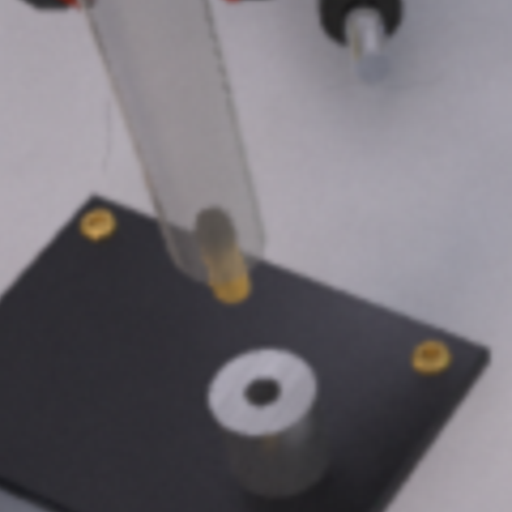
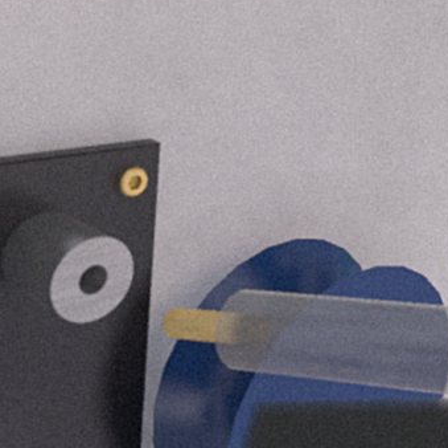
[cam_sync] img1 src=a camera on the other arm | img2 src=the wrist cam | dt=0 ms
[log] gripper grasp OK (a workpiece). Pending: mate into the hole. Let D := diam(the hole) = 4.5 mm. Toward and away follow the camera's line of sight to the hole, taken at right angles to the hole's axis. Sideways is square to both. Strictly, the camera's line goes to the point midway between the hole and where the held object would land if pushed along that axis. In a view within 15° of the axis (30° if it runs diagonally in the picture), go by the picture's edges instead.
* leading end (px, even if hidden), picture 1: [232, 289]
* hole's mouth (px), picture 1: [262, 391]
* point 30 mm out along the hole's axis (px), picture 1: [209, 209]
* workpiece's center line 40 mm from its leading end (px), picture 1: [171, 84]
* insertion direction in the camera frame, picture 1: [0.09, 0.52, 0.85]
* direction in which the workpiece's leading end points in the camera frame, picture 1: [0.00, 0.26, 0.97]
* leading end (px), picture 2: [170, 322]
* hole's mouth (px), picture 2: [93, 279]
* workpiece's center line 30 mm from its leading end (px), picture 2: [362, 341]
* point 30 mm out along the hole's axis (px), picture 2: [229, 354]
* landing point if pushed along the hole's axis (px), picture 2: [93, 279]
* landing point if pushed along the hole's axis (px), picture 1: [262, 391]

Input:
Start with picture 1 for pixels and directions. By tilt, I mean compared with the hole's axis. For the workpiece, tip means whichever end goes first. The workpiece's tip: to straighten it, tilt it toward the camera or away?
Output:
Toward, by 17°.

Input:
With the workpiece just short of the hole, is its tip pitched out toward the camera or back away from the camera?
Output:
Back away from the camera

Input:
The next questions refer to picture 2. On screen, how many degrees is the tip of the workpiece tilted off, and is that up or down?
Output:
17°, down

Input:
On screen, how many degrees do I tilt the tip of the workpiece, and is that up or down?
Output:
17°, up
